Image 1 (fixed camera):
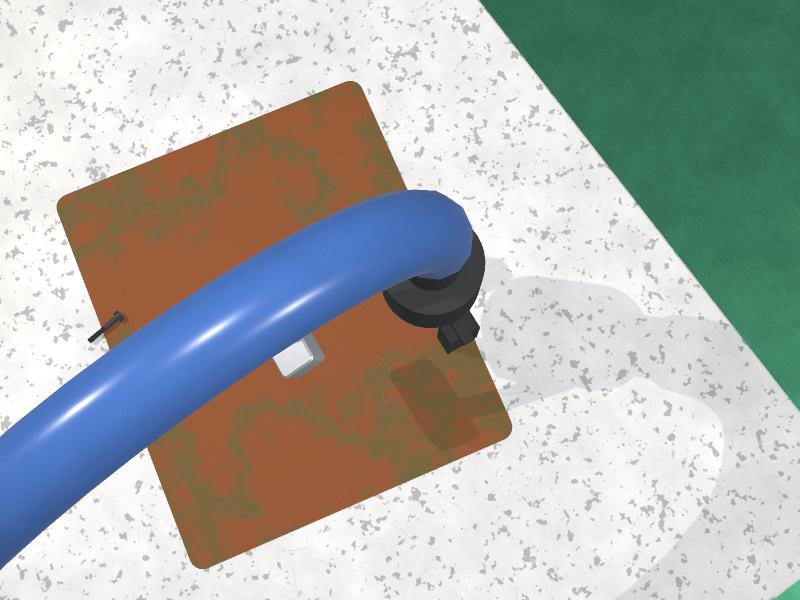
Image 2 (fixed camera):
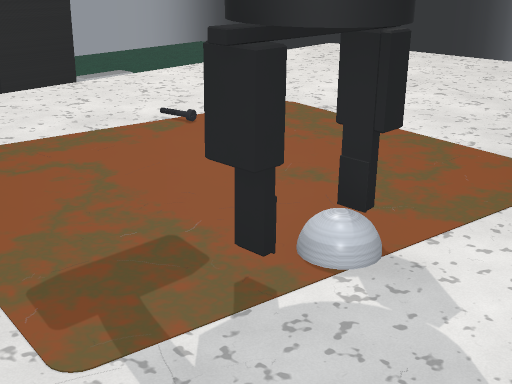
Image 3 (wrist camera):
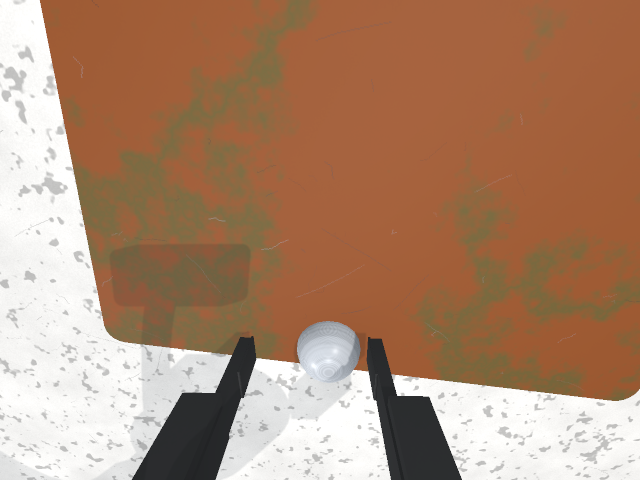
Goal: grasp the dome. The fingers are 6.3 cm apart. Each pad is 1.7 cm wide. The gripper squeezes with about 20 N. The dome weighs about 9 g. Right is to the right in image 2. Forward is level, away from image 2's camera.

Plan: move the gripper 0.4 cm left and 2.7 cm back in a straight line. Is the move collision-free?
No
